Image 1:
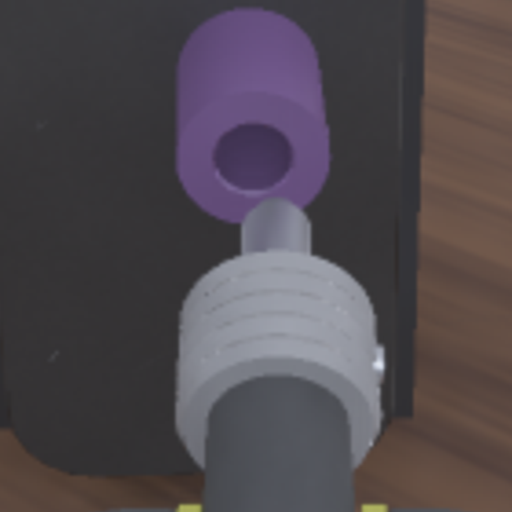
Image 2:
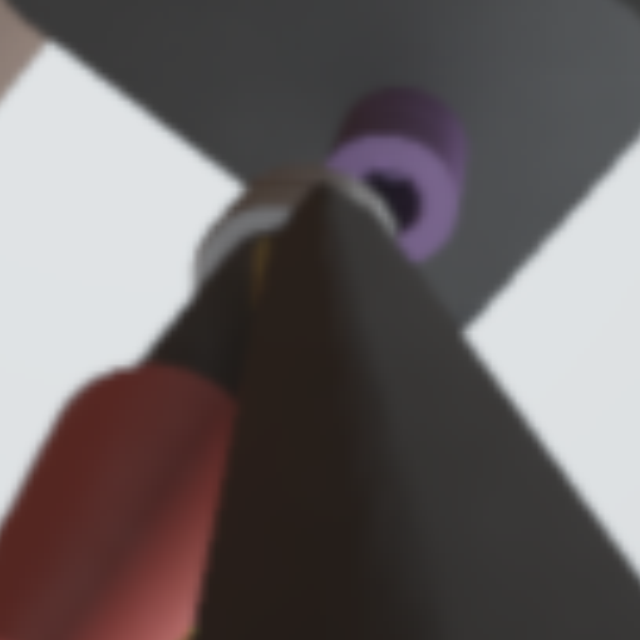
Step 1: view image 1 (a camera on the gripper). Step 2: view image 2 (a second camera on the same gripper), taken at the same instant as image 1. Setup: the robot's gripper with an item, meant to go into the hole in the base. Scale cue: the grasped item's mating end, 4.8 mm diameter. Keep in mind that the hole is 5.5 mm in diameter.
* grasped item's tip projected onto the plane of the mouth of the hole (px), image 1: [274, 194]
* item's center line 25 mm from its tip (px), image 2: [270, 308]
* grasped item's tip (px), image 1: [276, 212]
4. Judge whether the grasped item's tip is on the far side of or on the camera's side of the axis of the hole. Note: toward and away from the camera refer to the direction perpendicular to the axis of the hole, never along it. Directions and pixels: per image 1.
far side
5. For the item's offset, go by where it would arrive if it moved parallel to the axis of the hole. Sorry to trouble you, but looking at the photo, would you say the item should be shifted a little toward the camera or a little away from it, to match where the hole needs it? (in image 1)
toward
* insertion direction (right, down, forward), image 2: [0.23, -0.23, 0.95]
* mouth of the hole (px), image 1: [253, 159]
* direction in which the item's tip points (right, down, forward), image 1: [0.03, -0.59, 0.81]
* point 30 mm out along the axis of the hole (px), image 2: [337, 369]
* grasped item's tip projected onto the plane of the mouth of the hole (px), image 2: [344, 192]
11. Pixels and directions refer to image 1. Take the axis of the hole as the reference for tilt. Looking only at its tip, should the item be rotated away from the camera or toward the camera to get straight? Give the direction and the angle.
Away from the camera, 5.2°
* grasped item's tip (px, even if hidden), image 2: [340, 204]
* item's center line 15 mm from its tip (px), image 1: [277, 353]
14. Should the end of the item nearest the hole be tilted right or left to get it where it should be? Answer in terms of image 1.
left
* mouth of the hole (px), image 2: [386, 201]
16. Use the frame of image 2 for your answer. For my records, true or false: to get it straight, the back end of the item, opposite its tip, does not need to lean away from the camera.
False
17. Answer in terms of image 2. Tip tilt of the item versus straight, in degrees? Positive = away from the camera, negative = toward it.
+3.7°
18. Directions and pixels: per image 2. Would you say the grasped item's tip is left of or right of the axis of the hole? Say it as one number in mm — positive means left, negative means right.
3.2
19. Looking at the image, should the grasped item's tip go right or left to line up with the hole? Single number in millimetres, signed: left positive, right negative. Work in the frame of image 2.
-3.2
